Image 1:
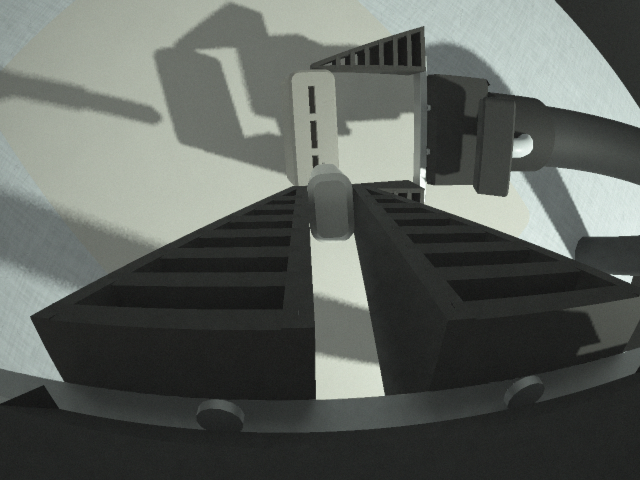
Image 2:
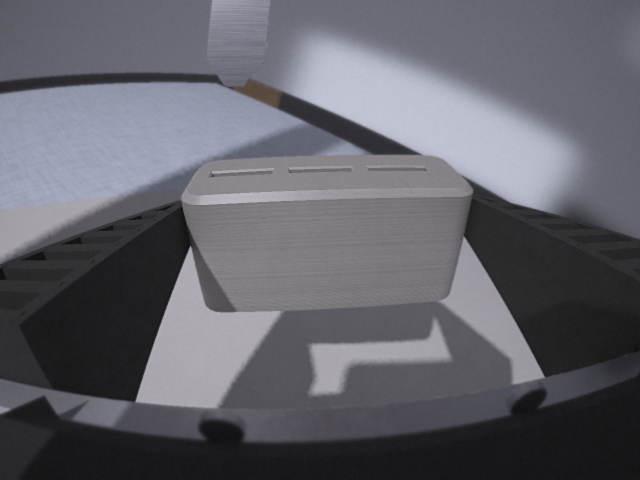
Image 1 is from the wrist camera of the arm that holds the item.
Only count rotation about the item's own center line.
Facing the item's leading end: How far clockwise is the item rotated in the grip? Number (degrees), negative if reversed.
4.0
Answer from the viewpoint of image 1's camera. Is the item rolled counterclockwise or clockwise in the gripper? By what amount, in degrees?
Counterclockwise, 4.0°
